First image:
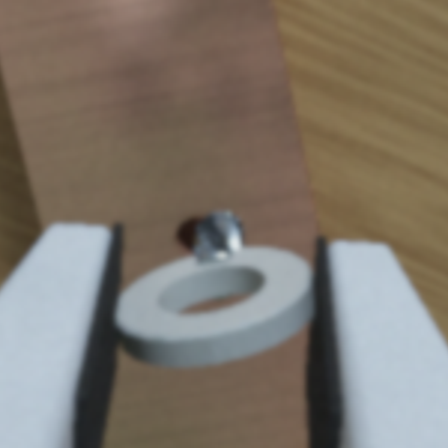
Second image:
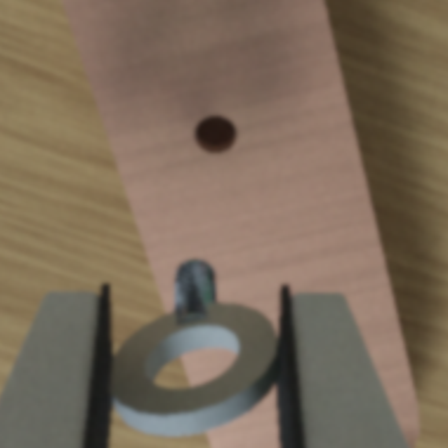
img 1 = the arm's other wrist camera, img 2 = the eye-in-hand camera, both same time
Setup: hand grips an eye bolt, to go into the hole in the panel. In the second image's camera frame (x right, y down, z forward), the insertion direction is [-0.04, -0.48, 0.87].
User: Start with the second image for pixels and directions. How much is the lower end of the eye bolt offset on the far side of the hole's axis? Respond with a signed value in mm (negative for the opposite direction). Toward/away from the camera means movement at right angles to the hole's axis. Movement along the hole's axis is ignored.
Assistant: 8.7

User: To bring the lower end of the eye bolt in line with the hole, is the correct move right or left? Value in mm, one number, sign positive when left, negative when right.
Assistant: -2.5

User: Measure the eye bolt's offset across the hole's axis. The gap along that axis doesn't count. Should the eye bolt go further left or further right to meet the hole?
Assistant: right

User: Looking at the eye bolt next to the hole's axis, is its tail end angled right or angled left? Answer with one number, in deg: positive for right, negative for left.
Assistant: 0

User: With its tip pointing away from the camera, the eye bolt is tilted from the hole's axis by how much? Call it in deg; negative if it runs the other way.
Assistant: 0

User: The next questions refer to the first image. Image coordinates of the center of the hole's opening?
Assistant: (199, 238)

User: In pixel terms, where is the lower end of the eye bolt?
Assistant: (220, 232)

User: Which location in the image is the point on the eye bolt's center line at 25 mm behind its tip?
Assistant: (212, 338)

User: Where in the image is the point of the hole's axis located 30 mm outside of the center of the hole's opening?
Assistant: (187, 355)

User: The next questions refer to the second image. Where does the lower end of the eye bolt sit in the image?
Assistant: (195, 275)

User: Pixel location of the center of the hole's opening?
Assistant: (215, 134)

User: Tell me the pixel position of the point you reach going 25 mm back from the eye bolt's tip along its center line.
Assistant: (195, 410)

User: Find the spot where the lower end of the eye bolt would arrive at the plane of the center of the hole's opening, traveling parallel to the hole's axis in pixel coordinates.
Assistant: (196, 194)

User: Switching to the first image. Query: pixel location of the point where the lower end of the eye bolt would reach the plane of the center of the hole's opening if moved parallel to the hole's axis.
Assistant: (224, 168)

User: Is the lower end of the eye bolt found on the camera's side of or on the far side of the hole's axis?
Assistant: camera's side

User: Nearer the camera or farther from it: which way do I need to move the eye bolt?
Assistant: Farther from it.
